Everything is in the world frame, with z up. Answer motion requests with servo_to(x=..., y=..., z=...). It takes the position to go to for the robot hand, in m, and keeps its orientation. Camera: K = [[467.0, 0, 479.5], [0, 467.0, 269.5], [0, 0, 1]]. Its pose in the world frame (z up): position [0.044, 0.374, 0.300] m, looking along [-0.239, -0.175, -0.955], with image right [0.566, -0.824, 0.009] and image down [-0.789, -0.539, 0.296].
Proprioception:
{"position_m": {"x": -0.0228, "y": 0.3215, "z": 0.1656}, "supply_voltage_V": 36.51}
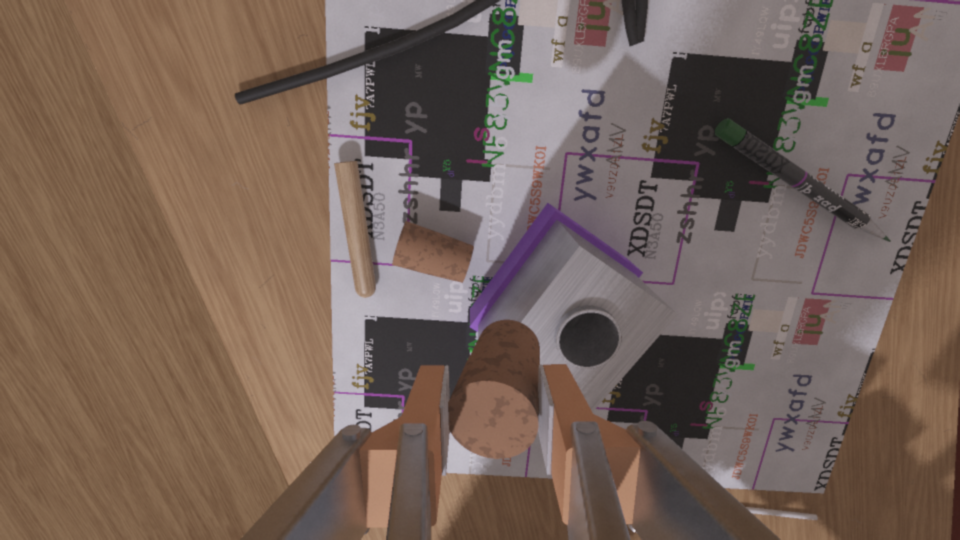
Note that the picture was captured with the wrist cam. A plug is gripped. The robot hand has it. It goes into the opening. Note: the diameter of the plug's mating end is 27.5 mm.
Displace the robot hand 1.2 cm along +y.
servo_to(x=-0.0228, y=0.3335, z=0.1656)
